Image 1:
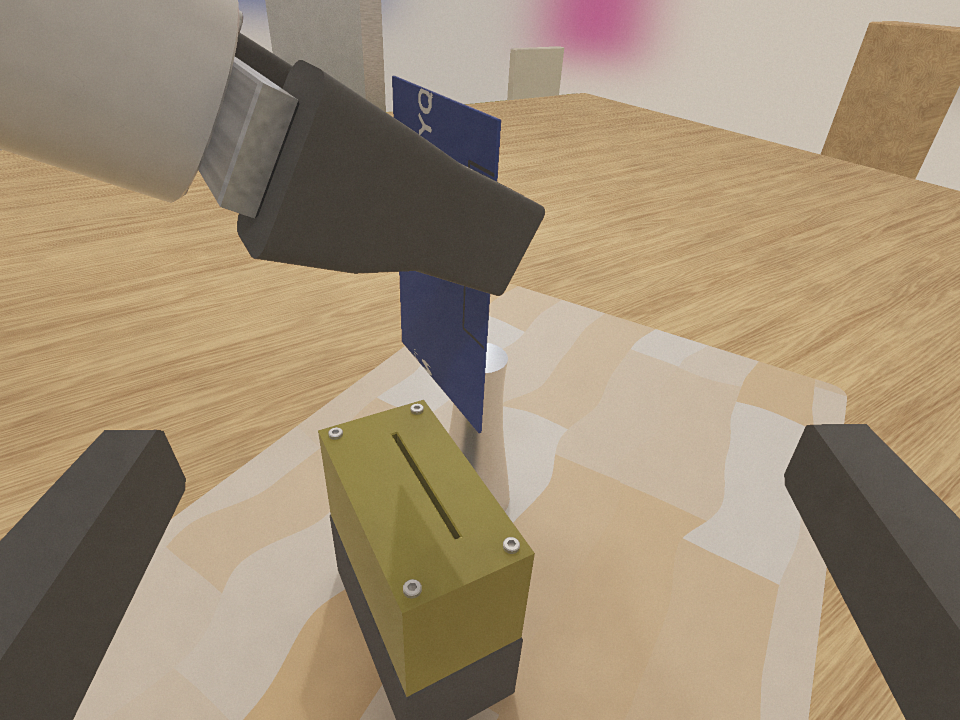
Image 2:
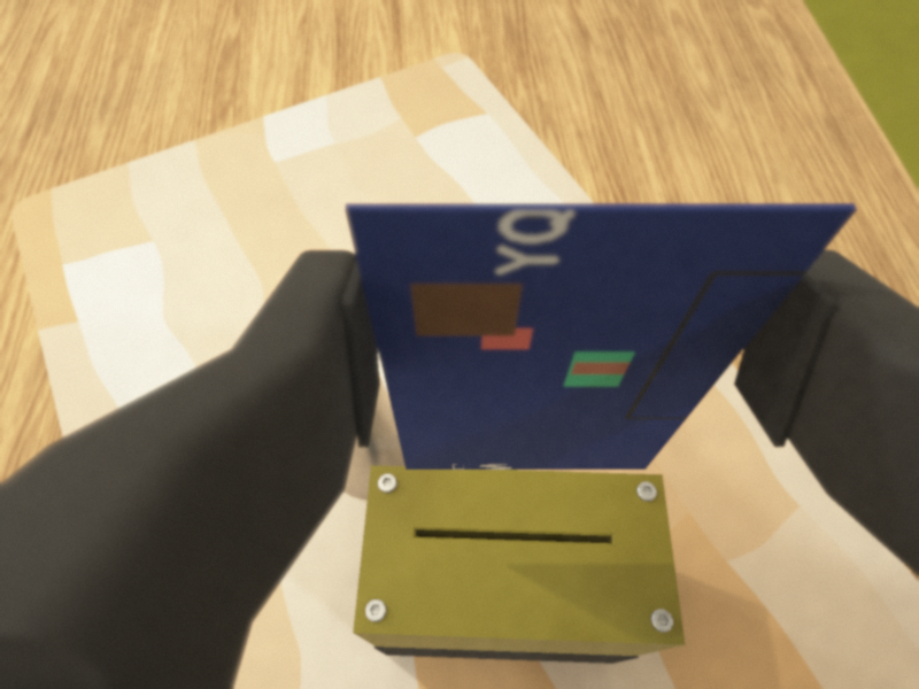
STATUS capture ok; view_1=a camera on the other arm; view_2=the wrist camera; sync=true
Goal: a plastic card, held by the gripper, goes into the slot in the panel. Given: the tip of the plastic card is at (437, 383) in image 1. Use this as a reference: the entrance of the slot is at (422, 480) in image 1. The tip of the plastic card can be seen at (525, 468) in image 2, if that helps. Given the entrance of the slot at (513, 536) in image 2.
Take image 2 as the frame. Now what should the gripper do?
Move the plastic card 5.8 mm toward the bottom of the picture. Then slide it straight in.
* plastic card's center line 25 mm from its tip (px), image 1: (438, 316)
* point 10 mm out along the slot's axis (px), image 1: (422, 460)
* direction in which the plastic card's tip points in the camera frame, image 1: [-0.04, 0.82, 0.57]
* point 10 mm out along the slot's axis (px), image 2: (516, 527)
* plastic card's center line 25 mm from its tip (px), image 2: (537, 425)
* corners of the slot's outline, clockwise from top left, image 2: (416, 528), (611, 535), (611, 543), (415, 536)
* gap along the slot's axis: 41.5 mm
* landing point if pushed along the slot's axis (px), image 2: (511, 515)
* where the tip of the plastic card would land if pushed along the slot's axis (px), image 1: (437, 474)
